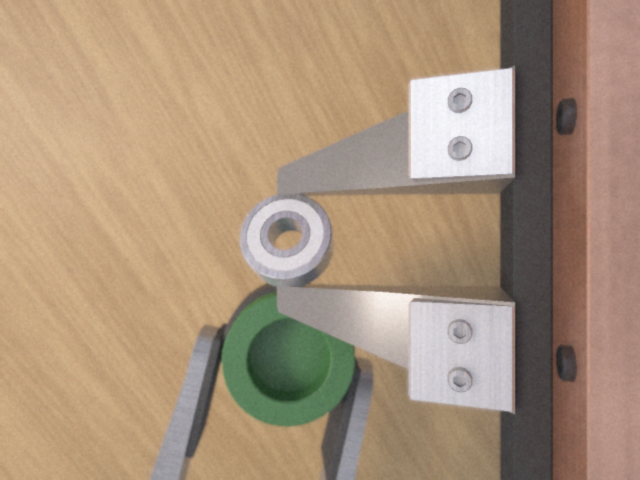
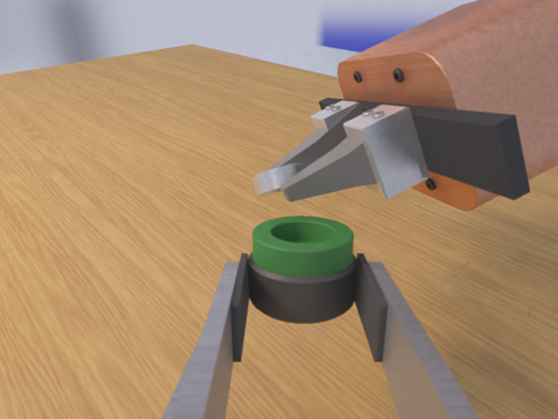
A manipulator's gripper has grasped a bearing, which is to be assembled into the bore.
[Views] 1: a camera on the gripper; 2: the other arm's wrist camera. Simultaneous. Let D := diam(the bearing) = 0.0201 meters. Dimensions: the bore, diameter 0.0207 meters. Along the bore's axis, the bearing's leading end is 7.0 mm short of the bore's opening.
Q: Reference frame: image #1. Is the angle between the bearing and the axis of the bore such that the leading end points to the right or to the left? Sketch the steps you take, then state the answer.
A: Leading end at (290, 246)
10 mm back along its center line: (282, 228)
If it were straight, that would be at (291, 246)
The difference has a component of 8.9 px to the left
At about 4.83 px/mm, that's 8.9 / 4.83 = 1.8 mm
Its back end leans asin(1.8 / 10) = 10° that way, so its leading end points to the right
Final answer: right
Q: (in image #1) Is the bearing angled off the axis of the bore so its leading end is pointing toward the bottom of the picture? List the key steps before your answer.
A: Leading end at (290, 246)
10 mm back along its center line: (282, 228)
If it were straight, that would be at (291, 246)
The difference has a component of 18.3 px toward the top of the picture
At about 4.81 px/mm, that's 18.3 / 4.81 = 3.8 mm
Its back end leans asin(3.8 / 10) = 22° that way, so its leading end points toward the bottom of the picture
Final answer: yes
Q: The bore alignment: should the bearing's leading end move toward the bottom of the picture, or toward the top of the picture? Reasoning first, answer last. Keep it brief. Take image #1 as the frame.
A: Leading end at (290, 246), bore at (289, 360)
Gap along the axis ≈ 7.0 mm
Pushed straight in, it lands at (290, 245)
Its miss has a component of 115.0 px toward the top of the picture
Scale that way ≈ 4.03 px/mm
Offset = 115.0 / 4.03 = 28.5 mm
Final answer: down
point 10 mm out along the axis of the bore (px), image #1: (290, 373)
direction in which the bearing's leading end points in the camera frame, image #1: [0.10, 0.38, 0.92]
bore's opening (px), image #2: (302, 231)
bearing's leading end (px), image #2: (282, 189)
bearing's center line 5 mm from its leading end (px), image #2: (278, 177)
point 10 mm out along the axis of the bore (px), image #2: (303, 201)
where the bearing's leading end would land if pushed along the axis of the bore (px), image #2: (282, 206)
